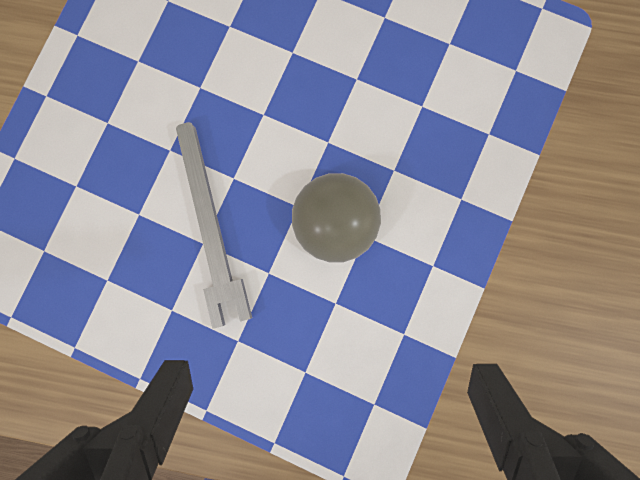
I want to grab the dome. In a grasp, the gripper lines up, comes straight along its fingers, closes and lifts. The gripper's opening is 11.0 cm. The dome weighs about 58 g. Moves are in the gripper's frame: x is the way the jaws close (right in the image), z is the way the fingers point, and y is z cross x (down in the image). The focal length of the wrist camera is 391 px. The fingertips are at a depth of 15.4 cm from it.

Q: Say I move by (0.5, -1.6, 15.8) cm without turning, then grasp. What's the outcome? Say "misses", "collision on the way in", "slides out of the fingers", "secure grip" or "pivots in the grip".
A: slides out of the fingers

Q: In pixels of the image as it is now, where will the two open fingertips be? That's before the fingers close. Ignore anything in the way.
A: (262, 202) and (410, 202)

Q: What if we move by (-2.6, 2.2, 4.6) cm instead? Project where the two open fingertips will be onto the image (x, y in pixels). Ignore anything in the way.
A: (176, 340) and (384, 342)

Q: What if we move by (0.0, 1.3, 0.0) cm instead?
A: (195, 399) and (464, 403)

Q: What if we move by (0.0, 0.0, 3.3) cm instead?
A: (213, 322) and (446, 324)

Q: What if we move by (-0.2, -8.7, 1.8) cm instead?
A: (164, 145) and (485, 145)
